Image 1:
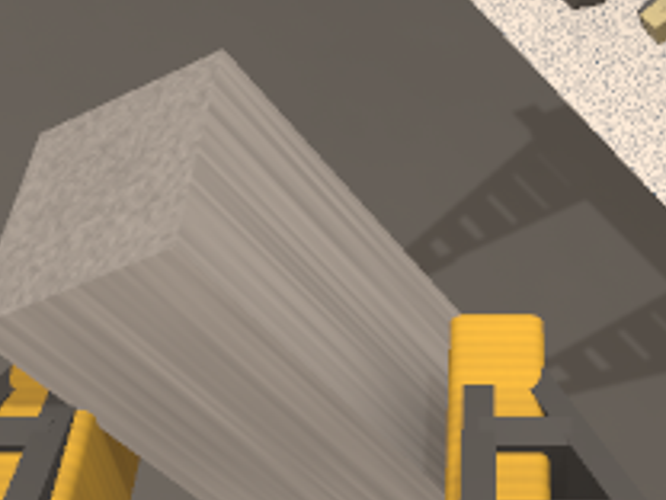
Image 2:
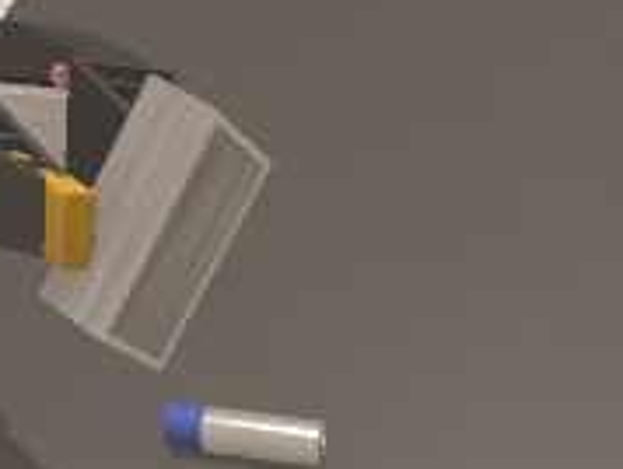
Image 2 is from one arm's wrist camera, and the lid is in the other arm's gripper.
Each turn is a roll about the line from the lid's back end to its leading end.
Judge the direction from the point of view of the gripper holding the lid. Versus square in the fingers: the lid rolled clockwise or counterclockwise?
counterclockwise
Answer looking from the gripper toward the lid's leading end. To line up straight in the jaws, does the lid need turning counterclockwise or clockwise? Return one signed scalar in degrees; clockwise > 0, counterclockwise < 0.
28.8
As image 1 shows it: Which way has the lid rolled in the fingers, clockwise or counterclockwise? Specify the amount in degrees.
28.8° counterclockwise
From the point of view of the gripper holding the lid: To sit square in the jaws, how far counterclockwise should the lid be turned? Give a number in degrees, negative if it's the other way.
-28.8
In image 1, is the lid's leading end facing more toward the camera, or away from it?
away
